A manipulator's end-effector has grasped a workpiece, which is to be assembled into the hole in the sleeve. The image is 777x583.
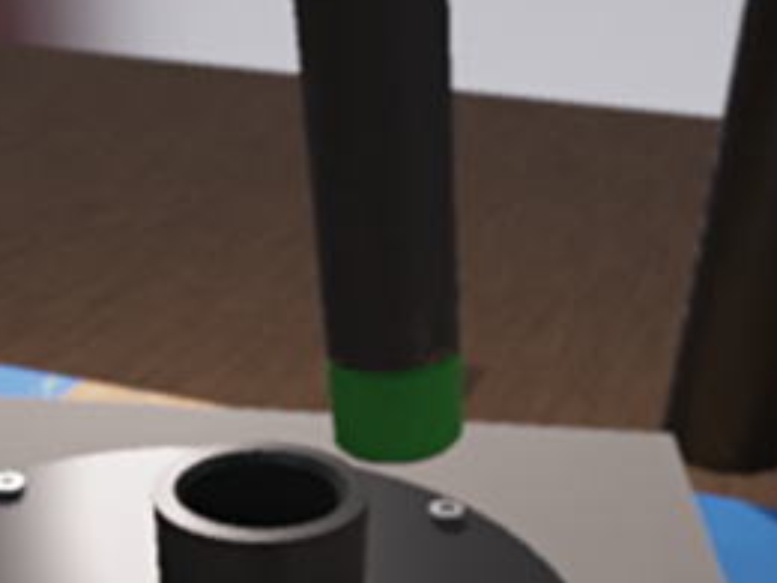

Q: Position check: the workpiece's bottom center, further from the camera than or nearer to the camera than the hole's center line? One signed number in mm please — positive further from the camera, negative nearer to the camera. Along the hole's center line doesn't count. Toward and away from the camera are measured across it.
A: -0.6

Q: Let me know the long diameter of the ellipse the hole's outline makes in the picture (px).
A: 158

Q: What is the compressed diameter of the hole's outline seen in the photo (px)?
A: 72

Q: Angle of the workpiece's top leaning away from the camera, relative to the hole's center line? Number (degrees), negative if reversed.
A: 1

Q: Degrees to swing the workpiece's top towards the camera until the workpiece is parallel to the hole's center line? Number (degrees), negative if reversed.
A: 1

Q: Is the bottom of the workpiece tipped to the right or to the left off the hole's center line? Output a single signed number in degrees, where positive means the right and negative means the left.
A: 7

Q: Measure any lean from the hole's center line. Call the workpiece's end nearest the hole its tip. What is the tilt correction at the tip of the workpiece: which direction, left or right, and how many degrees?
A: Left, 7°

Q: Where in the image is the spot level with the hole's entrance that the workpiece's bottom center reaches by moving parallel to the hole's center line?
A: [394, 493]

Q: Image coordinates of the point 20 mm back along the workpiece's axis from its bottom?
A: [389, 290]

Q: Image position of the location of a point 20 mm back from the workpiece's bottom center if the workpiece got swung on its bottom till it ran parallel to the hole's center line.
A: [408, 291]

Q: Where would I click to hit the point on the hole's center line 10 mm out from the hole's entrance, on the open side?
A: [260, 419]

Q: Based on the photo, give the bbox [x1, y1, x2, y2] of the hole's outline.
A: [181, 453, 339, 525]

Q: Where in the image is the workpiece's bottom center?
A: [398, 441]

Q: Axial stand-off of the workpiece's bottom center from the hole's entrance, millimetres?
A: 7.8 mm

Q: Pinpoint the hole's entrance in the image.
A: [261, 487]
